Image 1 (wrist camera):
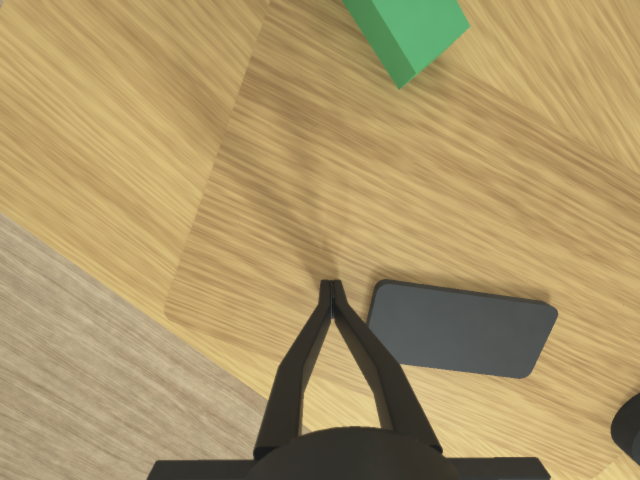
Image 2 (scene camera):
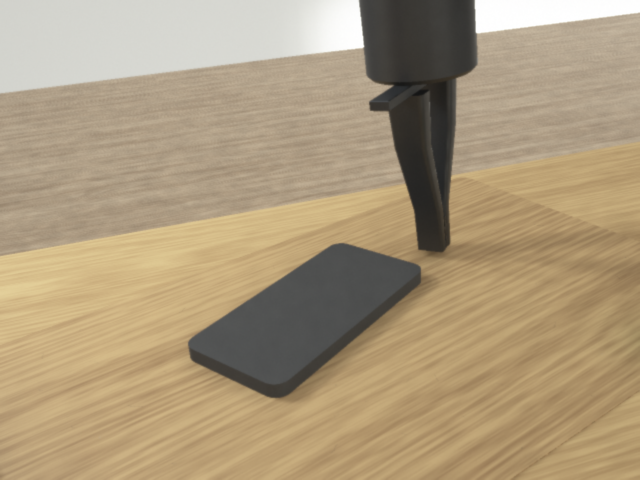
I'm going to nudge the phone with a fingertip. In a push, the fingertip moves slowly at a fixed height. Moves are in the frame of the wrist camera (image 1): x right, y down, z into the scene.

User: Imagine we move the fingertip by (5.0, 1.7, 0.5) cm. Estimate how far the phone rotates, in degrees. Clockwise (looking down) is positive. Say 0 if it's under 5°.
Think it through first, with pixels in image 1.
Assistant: The push goes from (330, 290) to (392, 310).
In image 1, it goes mostly right.
The center of mass is at (455, 330).
The push's line passes through the center of mass.
Pushing right, through the center of mass, slides it with almost no turn.
Answer: 0
